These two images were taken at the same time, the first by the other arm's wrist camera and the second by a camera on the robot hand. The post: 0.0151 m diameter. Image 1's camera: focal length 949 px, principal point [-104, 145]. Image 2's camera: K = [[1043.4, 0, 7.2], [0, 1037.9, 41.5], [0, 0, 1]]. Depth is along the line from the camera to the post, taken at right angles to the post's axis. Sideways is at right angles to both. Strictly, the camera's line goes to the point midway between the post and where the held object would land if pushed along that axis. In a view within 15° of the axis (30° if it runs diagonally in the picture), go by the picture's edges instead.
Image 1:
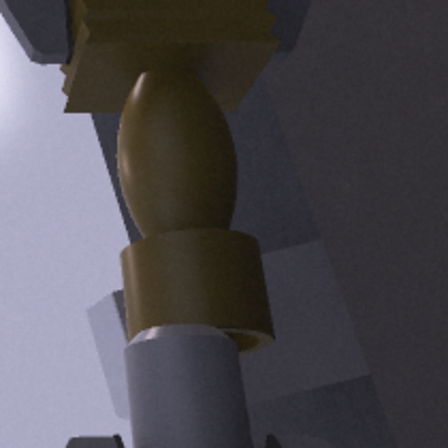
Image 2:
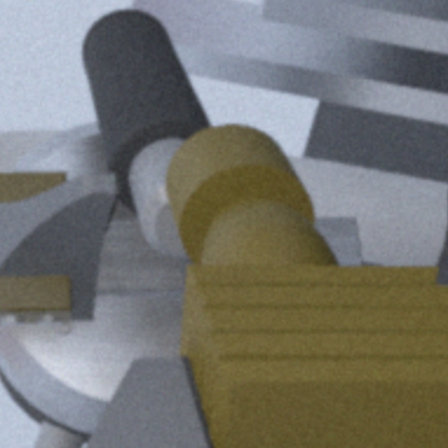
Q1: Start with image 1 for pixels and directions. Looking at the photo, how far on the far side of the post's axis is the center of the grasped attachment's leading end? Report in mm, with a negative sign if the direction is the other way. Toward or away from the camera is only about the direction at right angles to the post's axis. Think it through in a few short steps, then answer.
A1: Image 1: leading end at [201, 345], post at [177, 334]
Image 2: leading end at [227, 179], post at [187, 224]
Let g be the gap along the axis, d the offset away from image 1's camera, and s the offset to the right in image 1
s ≈ 3.0 mm
In image 1 it looks -1.8 mm out along the axis: 0.97 g - 0.24 d = -1.8
In image 2 it looks 8.5 mm across the axis (right is positive): 0.6 d + 0.8 s = 8.5
Solving: g = 0.7 mm, d = 10.2 mm
So: 10.2
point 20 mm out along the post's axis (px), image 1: [159, 200]
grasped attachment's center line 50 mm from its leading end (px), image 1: [160, 50]
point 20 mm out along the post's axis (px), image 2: [211, 291]
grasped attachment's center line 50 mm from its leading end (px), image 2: [315, 377]
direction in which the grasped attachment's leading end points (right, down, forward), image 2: [-0.01, -0.35, 0.94]
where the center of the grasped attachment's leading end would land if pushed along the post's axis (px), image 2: [226, 177]
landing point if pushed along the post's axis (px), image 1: [201, 350]
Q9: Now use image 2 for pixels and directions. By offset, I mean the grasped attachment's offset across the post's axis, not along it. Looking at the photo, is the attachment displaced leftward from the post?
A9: No
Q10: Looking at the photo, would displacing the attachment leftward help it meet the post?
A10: Yes
